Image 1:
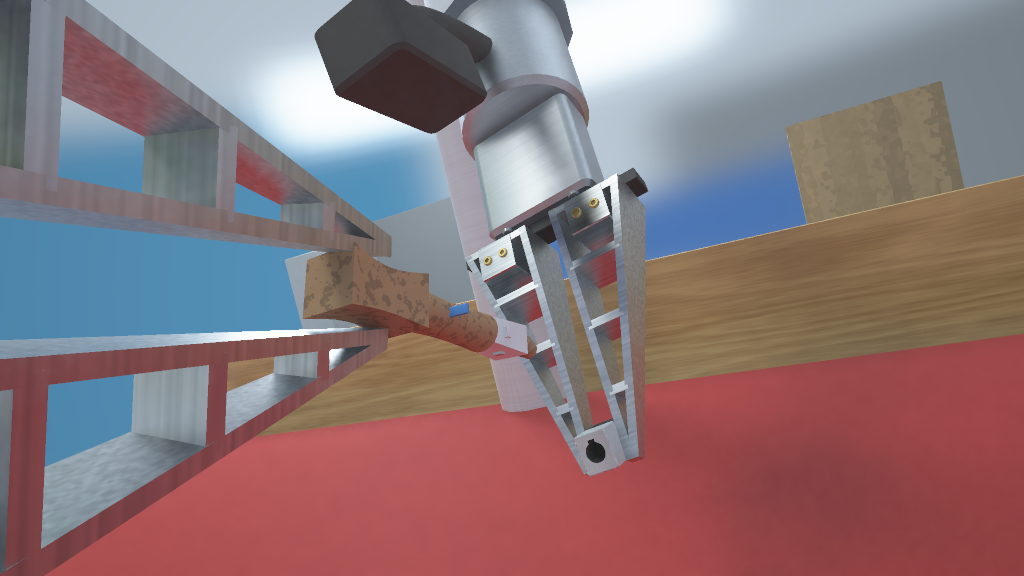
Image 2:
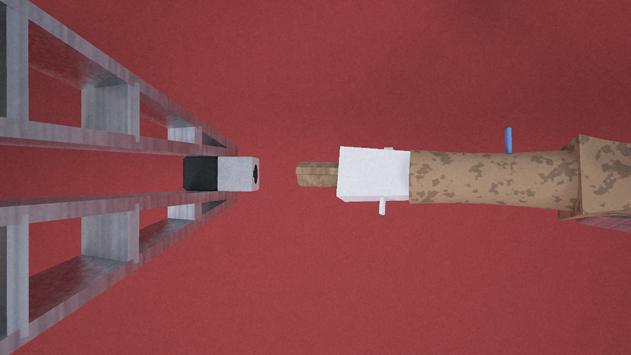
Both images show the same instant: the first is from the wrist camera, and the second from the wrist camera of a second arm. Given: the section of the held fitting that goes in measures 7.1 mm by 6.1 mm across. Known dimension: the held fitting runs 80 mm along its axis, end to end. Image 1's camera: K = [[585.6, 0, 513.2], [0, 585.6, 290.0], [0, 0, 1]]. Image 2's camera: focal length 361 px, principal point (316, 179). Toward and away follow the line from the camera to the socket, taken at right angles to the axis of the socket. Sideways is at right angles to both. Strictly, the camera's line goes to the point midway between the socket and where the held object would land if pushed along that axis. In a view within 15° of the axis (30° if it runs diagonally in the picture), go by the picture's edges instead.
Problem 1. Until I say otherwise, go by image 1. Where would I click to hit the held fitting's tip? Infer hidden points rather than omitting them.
(529, 349)
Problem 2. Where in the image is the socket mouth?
(595, 452)
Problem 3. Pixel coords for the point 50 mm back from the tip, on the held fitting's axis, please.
(423, 313)
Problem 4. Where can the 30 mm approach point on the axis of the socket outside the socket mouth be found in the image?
(562, 477)
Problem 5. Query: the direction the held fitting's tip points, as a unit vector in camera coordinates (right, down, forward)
[0.54, 0.26, 0.80]
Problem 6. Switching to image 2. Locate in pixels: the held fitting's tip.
(300, 173)
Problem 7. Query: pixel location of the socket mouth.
(255, 174)
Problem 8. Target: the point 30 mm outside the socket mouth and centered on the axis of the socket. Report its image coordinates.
(340, 174)
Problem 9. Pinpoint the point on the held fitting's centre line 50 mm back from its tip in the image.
(529, 179)
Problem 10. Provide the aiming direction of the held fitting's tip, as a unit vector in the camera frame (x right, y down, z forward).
[-0.95, -0.03, 0.31]
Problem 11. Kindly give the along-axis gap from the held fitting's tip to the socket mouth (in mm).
19 mm
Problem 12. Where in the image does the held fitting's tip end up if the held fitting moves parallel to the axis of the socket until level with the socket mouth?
(226, 173)
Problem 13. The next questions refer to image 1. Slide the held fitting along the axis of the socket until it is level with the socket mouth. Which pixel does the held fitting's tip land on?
(551, 344)
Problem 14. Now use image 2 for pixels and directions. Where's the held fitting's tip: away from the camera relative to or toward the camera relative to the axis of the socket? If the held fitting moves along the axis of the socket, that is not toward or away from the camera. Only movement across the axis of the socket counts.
toward
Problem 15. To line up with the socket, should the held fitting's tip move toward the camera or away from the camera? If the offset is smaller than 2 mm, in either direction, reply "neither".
away
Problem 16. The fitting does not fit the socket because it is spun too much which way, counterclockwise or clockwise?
clockwise
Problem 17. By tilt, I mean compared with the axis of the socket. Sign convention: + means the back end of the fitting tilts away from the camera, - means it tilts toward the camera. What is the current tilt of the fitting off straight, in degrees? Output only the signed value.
-17
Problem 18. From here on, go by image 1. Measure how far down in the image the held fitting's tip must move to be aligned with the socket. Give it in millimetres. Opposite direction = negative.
39
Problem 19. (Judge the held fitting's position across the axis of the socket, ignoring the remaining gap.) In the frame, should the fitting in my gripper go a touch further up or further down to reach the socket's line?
down
